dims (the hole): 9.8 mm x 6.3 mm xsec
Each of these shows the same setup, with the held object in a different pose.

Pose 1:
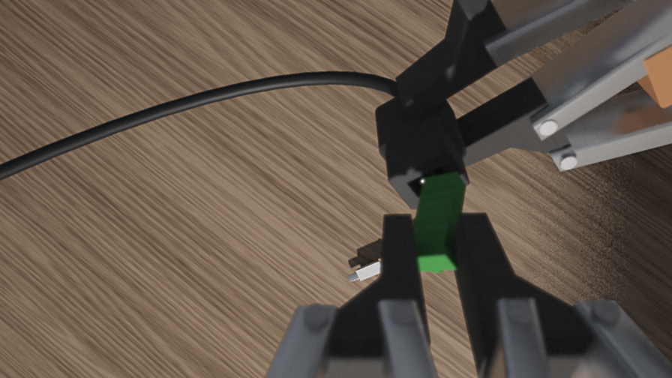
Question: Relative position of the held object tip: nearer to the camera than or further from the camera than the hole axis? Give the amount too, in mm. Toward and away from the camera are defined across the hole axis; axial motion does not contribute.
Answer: Nearer, 1 mm

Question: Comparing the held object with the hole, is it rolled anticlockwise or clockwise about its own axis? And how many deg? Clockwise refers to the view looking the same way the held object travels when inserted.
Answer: Clockwise, 1°

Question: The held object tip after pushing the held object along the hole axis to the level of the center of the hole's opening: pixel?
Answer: (444, 176)

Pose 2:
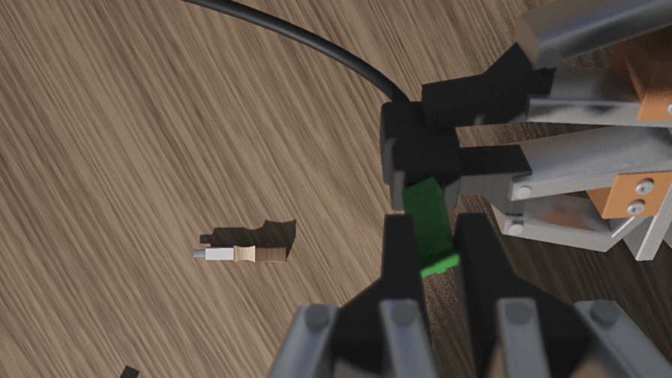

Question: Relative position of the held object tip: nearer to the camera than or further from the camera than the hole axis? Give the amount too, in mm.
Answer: Nearer, 1 mm

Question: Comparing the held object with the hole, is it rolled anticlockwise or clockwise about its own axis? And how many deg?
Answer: Anticlockwise, 31°

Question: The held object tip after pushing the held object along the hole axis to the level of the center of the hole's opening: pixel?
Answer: (421, 189)

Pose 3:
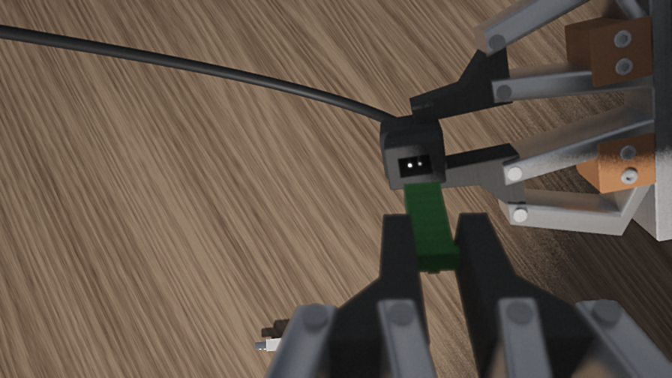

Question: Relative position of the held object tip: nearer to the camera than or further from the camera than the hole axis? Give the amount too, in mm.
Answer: Nearer, 1 mm

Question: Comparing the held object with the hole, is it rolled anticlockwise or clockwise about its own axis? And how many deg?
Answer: Clockwise, 7°

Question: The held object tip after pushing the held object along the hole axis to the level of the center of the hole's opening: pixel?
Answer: (416, 161)

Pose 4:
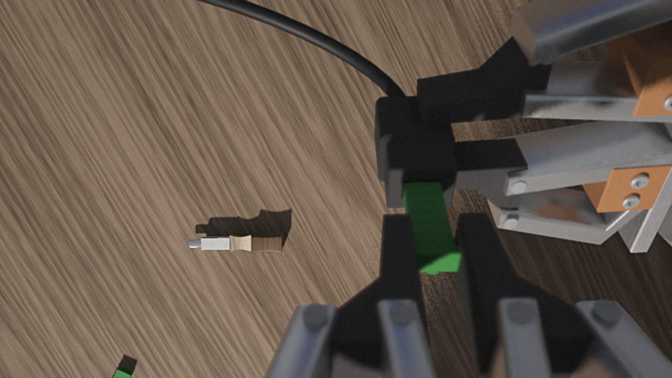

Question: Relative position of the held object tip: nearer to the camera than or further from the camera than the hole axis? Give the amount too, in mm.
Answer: 0 mm

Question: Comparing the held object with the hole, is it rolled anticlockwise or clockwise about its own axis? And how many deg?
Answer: 0°

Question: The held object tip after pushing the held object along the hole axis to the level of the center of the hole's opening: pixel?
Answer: (421, 189)

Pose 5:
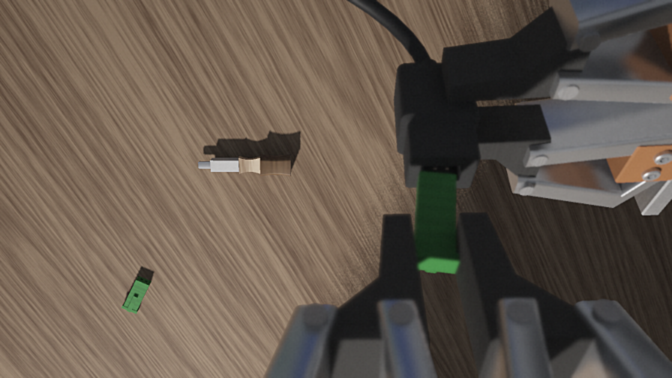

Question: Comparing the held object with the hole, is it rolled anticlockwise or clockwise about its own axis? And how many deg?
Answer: Anticlockwise, 1°

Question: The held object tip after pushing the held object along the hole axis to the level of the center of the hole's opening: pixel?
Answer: (435, 173)

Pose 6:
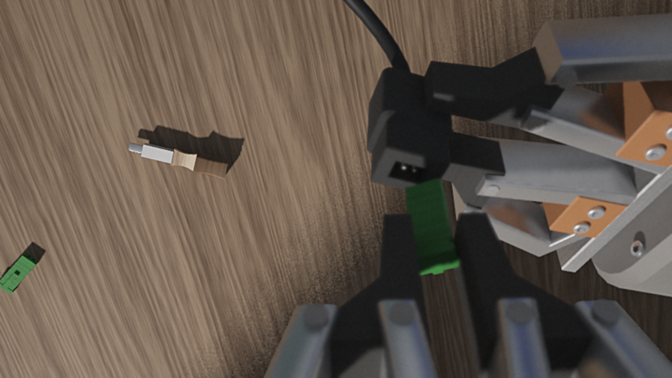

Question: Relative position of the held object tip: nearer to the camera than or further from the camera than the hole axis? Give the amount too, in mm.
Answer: Further, 3 mm

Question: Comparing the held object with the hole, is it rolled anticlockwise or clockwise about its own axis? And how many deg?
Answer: Anticlockwise, 39°

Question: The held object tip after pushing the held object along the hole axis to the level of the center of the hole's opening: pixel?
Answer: (424, 180)

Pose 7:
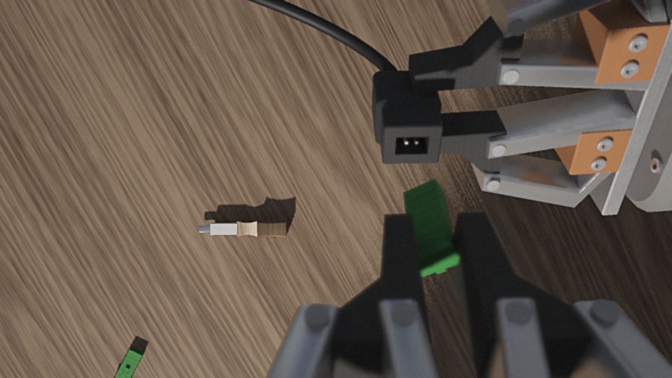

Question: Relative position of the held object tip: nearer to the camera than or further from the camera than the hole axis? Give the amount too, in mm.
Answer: Nearer, 2 mm

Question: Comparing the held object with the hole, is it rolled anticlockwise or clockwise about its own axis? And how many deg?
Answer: Anticlockwise, 31°

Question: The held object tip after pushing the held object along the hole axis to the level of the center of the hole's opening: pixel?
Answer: (412, 138)

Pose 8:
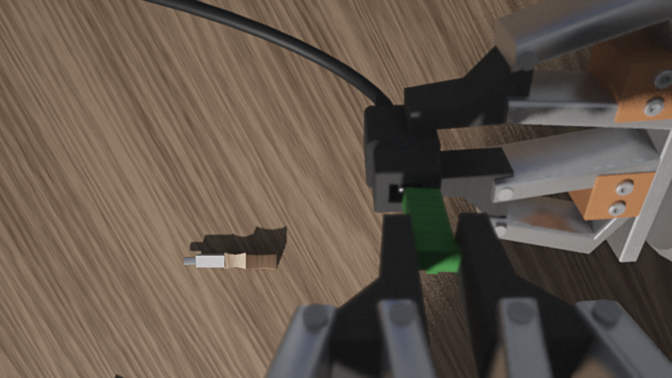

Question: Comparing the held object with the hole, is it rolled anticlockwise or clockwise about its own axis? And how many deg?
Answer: Clockwise, 5°

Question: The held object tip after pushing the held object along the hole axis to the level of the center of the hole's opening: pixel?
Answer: (420, 193)
